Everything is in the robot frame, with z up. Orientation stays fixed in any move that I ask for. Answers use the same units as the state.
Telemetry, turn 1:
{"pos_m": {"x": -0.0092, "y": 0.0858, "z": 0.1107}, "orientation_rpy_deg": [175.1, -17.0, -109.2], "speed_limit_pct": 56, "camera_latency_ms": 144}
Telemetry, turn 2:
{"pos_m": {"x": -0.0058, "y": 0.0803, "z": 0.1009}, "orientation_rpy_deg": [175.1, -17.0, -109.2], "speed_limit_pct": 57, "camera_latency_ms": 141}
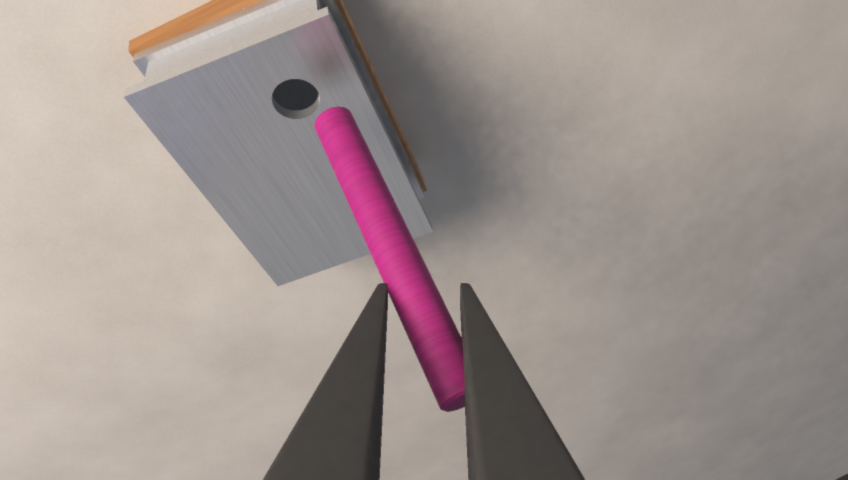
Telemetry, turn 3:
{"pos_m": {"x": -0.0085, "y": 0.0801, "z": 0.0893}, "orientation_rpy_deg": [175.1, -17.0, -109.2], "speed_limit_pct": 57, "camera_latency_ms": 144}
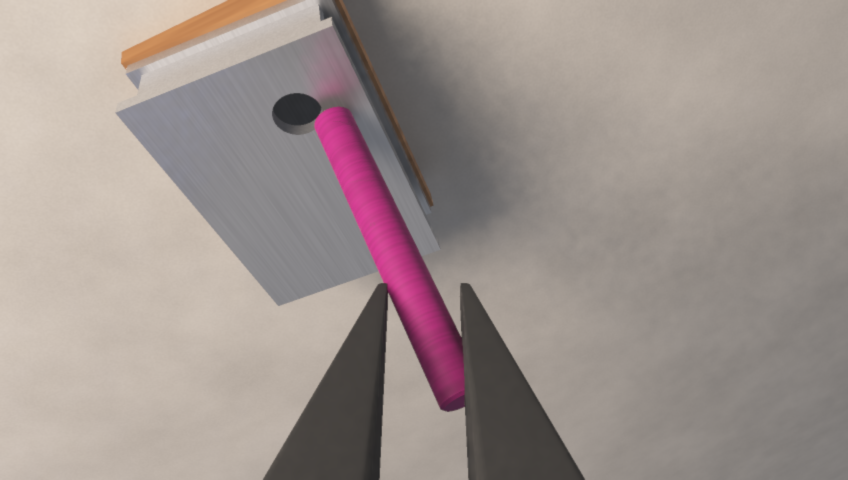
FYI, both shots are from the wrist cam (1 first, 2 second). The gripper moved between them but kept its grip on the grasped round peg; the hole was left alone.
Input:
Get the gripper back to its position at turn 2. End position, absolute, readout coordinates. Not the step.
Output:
{"x": -0.0058, "y": 0.0803, "z": 0.1009}

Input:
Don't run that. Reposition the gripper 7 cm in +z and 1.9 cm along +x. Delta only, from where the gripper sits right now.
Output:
{"x": 0.0190, "y": 0.0000, "z": 0.0700}
